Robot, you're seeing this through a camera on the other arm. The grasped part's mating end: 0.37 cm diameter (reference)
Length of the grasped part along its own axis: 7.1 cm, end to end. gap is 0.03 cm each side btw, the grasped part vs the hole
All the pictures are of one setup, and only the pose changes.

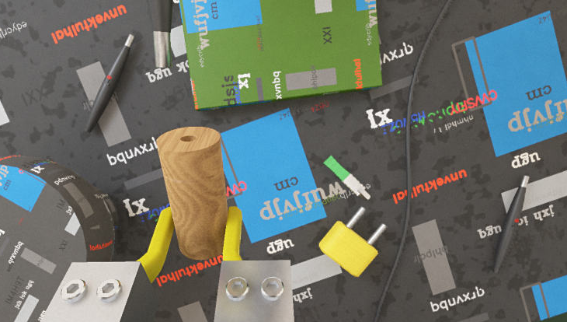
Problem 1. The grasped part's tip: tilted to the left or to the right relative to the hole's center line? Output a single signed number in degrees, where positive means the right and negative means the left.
-7

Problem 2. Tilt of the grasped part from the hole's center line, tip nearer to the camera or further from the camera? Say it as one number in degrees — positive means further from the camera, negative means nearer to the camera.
-8

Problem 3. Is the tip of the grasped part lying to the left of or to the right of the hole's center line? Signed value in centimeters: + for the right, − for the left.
-0.31
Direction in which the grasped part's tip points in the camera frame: [-0.07, 0.92, 0.38]
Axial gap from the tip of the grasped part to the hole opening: 1.90 cm

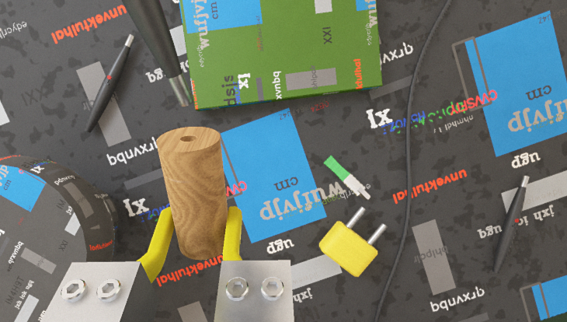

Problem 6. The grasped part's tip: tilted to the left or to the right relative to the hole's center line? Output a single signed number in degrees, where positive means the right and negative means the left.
15

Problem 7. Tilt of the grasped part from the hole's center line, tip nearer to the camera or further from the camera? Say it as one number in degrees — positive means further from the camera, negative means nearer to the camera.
3

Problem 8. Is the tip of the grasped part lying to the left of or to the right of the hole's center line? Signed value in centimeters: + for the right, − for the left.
0.10
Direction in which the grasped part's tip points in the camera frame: [0.25, 0.75, 0.61]
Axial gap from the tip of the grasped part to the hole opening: 0.98 cm

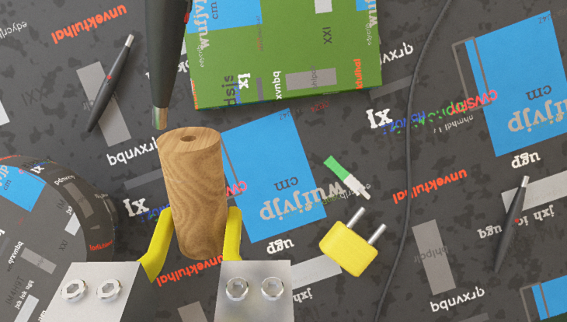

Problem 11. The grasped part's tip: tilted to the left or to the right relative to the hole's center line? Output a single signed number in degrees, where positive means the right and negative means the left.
-12

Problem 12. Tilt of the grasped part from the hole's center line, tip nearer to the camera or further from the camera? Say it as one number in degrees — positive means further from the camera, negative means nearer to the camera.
24

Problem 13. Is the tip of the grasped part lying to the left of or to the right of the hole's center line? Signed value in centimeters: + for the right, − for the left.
-0.69
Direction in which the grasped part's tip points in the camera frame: [-0.31, 0.59, 0.75]
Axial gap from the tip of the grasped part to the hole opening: 0.36 cm

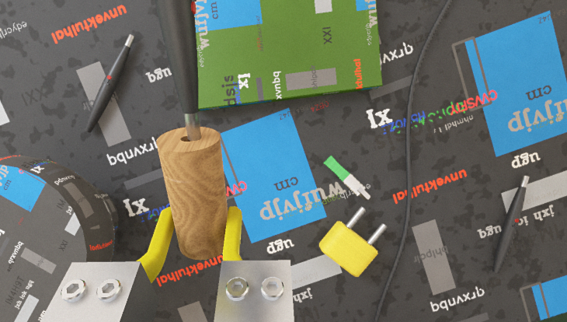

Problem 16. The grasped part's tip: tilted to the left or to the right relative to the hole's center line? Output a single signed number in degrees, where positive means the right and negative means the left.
0

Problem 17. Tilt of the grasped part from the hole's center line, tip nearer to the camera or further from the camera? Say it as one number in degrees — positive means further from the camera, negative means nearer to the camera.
0

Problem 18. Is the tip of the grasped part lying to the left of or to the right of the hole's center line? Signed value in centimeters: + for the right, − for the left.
0.16
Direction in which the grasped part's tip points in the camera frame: [0.01, 0.85, 0.53]
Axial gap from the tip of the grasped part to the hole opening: 0.02 cm

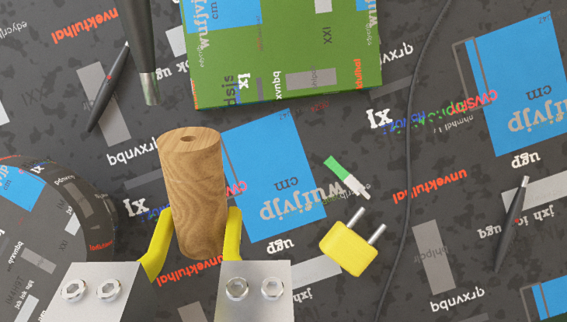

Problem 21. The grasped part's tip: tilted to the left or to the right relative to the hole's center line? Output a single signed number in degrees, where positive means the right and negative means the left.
0

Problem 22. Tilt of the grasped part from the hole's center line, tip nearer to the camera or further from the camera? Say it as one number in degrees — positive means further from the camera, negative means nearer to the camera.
0

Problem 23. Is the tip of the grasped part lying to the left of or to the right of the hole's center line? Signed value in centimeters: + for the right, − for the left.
-0.70
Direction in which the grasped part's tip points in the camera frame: [0.01, 0.85, 0.53]
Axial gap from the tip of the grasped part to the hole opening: 1.11 cm

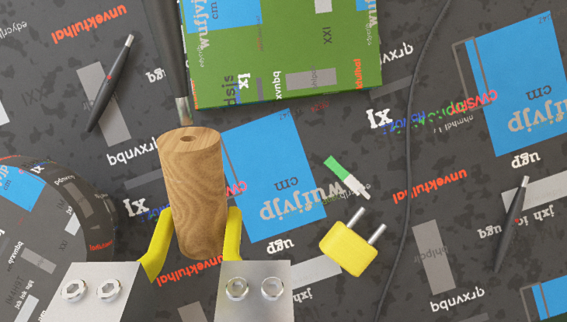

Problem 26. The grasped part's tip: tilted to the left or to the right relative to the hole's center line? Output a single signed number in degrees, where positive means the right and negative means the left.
4

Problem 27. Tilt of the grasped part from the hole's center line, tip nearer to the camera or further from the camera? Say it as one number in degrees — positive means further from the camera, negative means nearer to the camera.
-6

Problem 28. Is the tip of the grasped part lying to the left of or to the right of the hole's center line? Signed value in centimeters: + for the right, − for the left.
0.03
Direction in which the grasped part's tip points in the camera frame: [0.10, 0.88, 0.47]
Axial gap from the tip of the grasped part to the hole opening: 0.30 cm

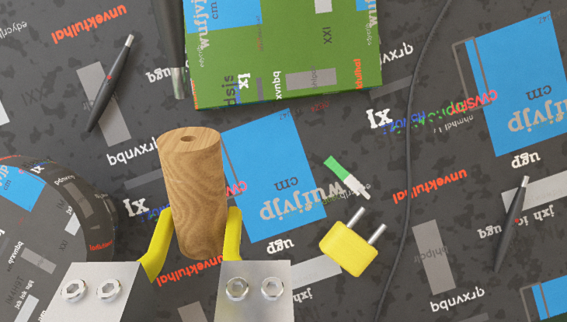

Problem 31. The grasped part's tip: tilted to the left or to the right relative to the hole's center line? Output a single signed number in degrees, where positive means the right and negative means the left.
0

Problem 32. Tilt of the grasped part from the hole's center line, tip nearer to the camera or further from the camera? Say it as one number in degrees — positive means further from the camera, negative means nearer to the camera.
0

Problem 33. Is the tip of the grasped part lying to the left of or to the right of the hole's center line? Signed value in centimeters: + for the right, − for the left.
0.00
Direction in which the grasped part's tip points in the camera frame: [0.01, 0.85, 0.53]
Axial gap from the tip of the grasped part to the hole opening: 1.14 cm

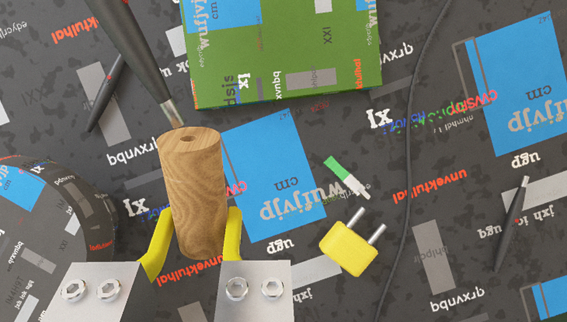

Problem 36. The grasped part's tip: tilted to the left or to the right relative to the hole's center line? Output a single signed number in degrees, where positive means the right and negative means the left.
20

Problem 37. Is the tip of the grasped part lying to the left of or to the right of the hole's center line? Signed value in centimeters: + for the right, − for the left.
-0.19
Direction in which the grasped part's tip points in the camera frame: [0.37, 0.77, 0.52]
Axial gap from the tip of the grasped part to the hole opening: 0.28 cm
